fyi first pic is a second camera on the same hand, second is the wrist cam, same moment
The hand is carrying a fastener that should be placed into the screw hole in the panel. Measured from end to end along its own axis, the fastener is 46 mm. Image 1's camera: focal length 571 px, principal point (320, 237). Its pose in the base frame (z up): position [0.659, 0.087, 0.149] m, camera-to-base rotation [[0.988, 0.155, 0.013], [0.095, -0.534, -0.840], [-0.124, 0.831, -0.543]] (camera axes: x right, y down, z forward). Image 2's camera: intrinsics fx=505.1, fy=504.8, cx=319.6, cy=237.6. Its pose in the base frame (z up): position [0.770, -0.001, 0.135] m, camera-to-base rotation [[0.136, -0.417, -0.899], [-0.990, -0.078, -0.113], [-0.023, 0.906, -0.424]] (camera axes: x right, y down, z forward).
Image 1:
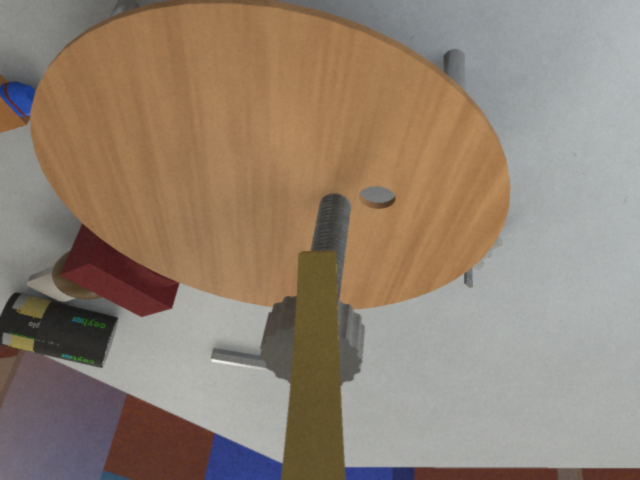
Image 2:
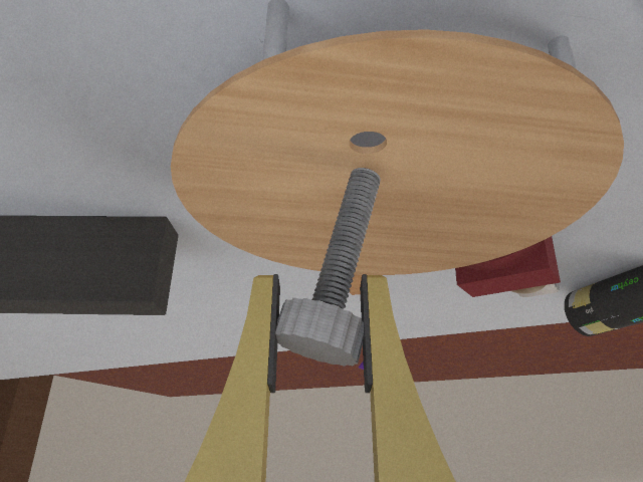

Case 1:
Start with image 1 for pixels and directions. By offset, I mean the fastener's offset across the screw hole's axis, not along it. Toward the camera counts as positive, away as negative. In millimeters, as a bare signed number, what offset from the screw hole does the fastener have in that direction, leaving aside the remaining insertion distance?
-0.9
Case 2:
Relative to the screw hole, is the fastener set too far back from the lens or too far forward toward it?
Too far back from the lens, 0.9 mm.
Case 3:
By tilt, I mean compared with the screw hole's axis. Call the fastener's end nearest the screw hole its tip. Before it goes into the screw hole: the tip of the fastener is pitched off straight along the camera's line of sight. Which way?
Away from the lens
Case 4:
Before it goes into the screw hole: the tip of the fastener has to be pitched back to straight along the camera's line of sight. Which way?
Toward the lens
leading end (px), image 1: (335, 205)
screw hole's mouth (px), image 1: (377, 197)
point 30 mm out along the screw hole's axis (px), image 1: (367, 307)
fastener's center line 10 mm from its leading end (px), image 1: (331, 232)
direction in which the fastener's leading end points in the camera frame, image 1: [0.12, -0.66, 0.74]
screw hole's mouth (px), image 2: (367, 142)
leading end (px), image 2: (365, 176)
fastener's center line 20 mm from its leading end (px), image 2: (345, 245)
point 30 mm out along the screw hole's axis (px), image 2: (370, 259)
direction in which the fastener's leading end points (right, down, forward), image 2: [0.28, -0.87, 0.42]
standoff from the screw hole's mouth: 3.0 mm
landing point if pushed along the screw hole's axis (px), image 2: (365, 166)
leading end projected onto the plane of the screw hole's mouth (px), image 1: (336, 195)
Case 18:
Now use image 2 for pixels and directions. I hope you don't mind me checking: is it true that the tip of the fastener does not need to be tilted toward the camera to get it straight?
No
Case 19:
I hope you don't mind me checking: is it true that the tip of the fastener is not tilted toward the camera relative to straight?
Yes
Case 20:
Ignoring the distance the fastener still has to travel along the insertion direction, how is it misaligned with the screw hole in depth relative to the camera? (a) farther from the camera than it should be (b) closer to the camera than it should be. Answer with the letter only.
a
